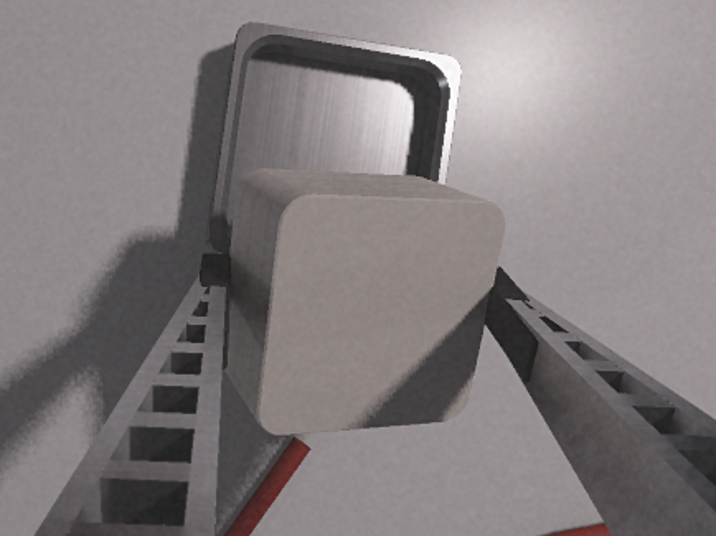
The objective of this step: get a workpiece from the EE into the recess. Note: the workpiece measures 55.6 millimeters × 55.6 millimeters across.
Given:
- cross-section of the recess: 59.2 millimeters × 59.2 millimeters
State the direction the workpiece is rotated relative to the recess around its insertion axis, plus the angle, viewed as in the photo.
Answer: counterclockwise, 5.4°

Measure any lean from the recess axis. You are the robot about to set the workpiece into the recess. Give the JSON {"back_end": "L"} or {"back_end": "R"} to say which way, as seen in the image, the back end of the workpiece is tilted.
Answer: {"back_end": "R"}

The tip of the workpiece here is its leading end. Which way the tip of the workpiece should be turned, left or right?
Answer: It should be turned to the right.

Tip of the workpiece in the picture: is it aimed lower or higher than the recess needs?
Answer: higher

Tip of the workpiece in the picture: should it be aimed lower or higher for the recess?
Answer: lower

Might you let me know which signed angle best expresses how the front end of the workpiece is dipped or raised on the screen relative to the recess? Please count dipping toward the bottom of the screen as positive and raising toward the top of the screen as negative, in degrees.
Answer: -15.6°

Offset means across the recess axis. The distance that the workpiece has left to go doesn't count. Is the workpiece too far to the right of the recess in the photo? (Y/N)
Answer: N

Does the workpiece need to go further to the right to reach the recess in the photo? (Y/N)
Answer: Y

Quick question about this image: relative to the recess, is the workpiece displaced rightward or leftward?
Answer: It's displaced leftward.

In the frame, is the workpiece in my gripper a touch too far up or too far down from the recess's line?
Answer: down

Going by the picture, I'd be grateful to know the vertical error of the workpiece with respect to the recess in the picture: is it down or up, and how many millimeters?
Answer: Down, 34.8 mm

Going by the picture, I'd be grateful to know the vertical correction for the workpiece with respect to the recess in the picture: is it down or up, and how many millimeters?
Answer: Up, 34.8 mm
